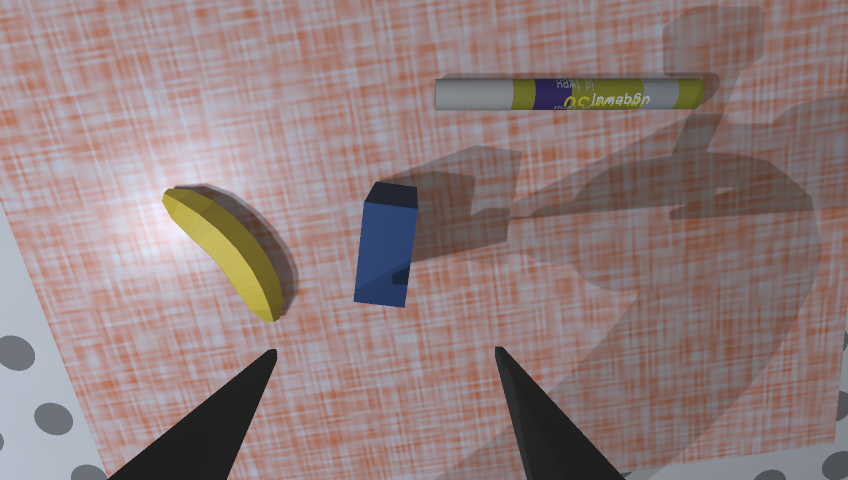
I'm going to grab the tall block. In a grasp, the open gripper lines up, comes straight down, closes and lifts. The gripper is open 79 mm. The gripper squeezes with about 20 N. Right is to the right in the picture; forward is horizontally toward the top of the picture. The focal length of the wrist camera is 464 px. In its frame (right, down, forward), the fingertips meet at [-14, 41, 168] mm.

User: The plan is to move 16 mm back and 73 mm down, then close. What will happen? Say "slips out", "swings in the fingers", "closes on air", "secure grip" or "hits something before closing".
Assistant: closes on air

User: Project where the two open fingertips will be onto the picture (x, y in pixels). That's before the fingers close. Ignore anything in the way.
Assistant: [318, 312] and [469, 311]

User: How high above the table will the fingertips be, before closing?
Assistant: 41 mm
